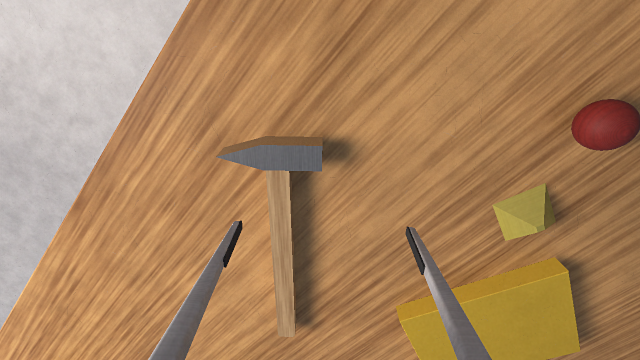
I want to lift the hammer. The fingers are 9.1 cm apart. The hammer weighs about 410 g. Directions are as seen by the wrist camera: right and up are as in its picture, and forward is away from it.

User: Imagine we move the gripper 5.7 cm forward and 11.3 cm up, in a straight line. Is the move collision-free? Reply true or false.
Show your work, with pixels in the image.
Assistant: Path of the gripper's tip: (324, 227) to (322, 63)
Height above the table: 13.5 cm to 3.3 cm
Nothing is in the way.
Answer: true

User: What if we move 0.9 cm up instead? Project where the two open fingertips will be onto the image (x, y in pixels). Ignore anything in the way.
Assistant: (242, 208) and (405, 213)

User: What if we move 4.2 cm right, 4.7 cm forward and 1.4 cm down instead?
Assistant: (319, 234) and (446, 239)
